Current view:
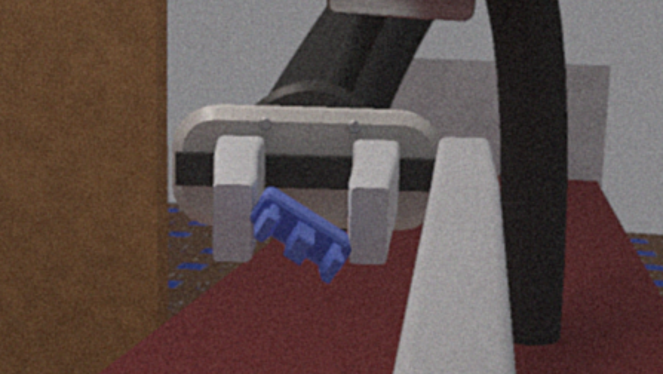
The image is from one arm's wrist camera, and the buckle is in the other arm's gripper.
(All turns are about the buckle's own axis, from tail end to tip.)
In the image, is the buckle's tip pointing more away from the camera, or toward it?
toward

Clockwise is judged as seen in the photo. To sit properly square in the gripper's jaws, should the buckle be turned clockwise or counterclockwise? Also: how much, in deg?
counterclockwise, 32°

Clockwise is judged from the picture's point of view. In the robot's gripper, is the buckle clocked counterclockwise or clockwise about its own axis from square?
clockwise

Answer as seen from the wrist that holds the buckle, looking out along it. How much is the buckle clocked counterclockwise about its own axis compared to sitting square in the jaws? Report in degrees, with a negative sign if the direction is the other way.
32
